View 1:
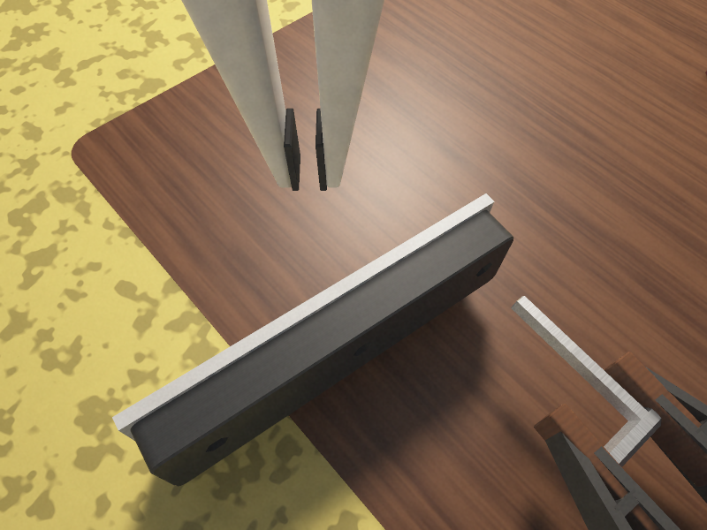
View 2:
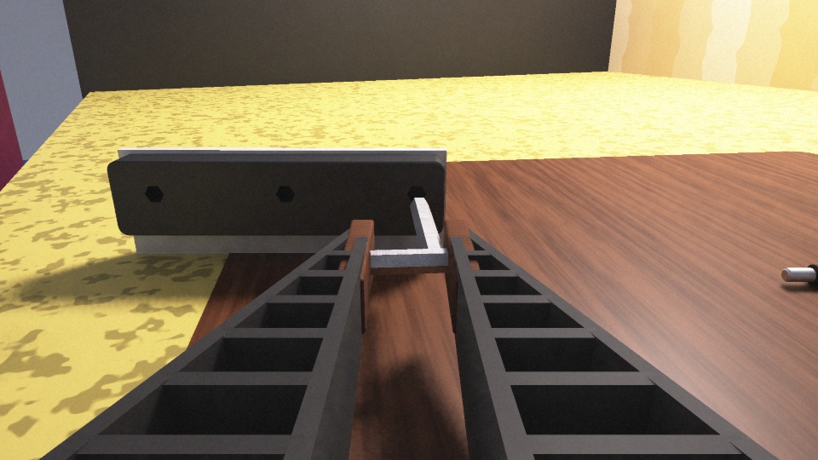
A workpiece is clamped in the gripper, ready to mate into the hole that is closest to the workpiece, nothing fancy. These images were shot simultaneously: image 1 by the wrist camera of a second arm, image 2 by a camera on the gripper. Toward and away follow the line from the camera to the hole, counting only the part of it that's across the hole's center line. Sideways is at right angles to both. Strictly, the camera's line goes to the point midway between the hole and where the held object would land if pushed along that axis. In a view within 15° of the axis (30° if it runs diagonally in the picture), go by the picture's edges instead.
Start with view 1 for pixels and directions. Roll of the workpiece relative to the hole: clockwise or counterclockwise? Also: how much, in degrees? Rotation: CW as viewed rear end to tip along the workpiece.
0°

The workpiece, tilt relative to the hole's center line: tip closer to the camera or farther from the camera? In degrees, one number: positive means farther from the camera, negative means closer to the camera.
-2

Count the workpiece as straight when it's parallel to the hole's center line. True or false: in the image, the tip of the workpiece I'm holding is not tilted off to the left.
False

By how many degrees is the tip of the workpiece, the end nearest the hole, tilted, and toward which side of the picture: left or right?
4° to the left

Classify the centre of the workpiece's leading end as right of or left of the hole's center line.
Right

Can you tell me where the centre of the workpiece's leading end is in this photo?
x=517, y=301

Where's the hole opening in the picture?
x=484, y=269

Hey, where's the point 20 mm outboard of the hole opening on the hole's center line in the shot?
x=523, y=311

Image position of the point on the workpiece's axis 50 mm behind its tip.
x=637, y=416

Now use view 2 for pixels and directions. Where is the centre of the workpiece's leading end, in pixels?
x=419, y=205

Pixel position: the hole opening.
x=416, y=194

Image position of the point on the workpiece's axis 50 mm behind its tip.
x=434, y=257

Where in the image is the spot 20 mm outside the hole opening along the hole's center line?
x=417, y=209

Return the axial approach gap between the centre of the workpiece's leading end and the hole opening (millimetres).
16 mm

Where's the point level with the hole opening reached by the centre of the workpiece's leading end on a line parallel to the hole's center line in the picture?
x=418, y=192

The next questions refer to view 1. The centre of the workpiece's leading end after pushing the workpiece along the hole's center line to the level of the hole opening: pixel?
x=485, y=267
